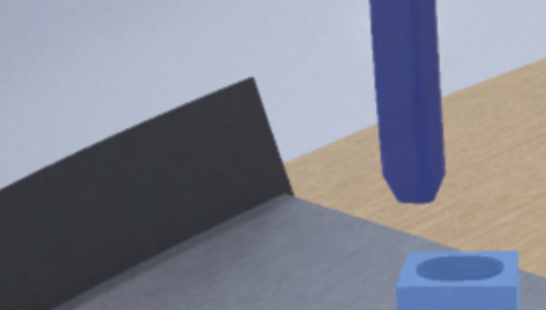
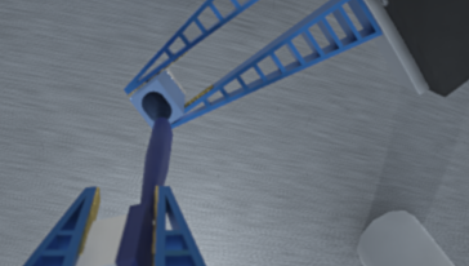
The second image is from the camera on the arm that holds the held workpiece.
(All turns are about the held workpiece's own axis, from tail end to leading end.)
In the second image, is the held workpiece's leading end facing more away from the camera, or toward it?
Away

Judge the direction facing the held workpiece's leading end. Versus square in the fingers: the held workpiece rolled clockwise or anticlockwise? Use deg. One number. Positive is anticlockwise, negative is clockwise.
-14

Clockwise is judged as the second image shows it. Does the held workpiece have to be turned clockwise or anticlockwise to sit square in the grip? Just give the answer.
Clockwise

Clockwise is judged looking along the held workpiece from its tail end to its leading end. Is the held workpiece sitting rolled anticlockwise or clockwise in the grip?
Anticlockwise
